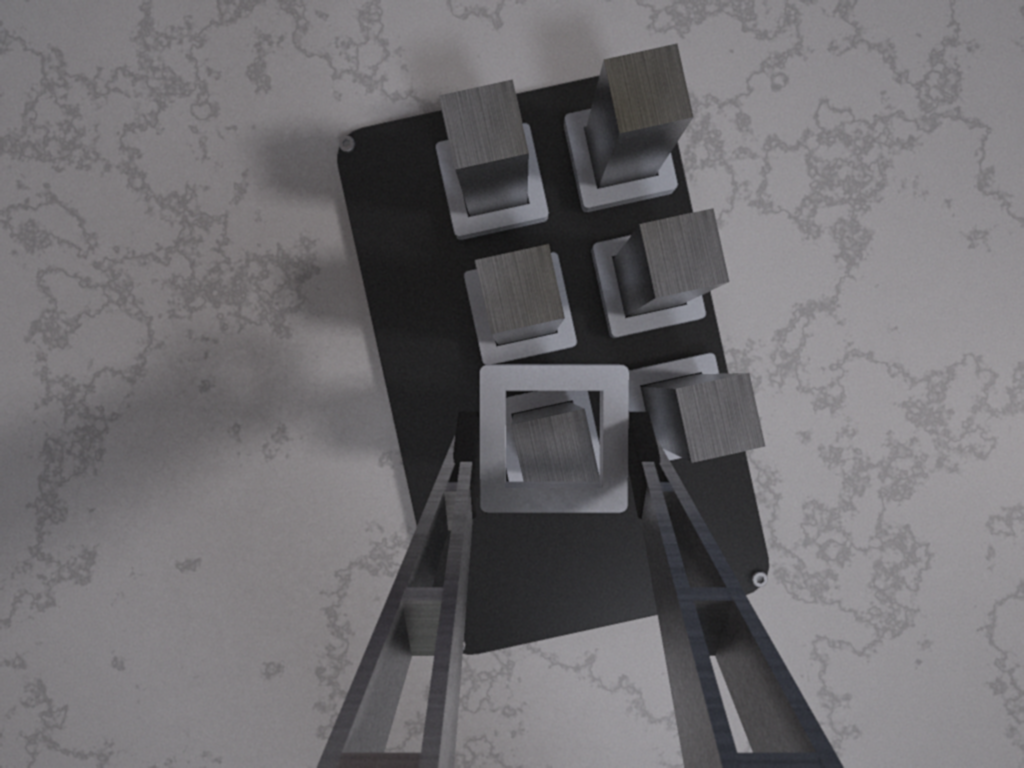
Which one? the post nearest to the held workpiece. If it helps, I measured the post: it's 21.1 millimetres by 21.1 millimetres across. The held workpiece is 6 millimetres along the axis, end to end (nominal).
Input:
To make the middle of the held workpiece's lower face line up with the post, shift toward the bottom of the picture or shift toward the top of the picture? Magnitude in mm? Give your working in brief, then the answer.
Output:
Leading end at (552, 435), post at (556, 453)
Gap along the axis ≈ 24.1 mm
Pushed straight on, it lands at (548, 427)
Its miss has a component of 26.2 px toward the top of the picture
Scale that way ≈ 3.58 px/mm
Offset = 26.2 / 3.58 = 7.3 mm
=> down, 7.3 mm
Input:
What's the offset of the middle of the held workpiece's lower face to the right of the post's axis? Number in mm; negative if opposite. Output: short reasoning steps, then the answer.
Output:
Leading end at (552, 435), post at (556, 453)
Gap along the axis ≈ 24.1 mm
Pushed straight on, it lands at (548, 427)
Its miss has a component of 7.5 px left
Scale that way ≈ 3.58 px/mm
Offset = 7.5 / 3.58 = 2.1 mm
=> -2.1
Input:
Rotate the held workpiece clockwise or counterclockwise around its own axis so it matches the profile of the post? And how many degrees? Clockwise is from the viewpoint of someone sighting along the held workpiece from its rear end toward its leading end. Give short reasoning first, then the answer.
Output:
Across its leading end, its midline runs from (481, 435) to (623, 435)
Matched to the post, that would run from (483, 450) to (622, 420)
So it's rolled about 12° clockwise
=> counterclockwise, 12 degrees
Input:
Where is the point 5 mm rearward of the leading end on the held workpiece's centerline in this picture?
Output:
(553, 438)
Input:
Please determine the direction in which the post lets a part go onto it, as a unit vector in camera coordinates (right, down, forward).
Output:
[0.00, 0.00, 1.00]
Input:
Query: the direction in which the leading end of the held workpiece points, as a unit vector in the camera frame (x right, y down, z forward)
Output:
[0.00, -0.06, 1.00]
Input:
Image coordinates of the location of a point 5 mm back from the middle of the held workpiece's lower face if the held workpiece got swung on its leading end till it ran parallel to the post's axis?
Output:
(553, 437)
